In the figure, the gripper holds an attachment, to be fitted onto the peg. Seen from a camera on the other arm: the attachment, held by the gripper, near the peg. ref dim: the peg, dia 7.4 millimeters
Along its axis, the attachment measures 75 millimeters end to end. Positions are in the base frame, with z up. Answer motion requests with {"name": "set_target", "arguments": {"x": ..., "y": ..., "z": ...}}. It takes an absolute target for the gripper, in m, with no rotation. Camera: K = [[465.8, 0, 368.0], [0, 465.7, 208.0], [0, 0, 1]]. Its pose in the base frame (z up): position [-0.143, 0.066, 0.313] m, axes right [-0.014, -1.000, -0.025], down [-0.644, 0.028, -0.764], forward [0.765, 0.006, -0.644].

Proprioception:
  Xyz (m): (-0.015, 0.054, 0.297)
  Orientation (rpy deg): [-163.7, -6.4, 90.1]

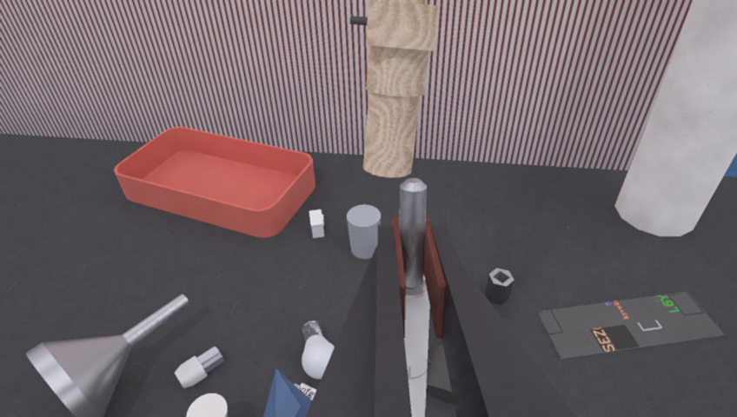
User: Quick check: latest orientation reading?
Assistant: [-163.7, -6.4, 90.1]

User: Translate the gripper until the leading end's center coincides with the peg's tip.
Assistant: {"name": "set_target", "arguments": {"x": -0.022, "y": 0.047, "z": 0.298}}
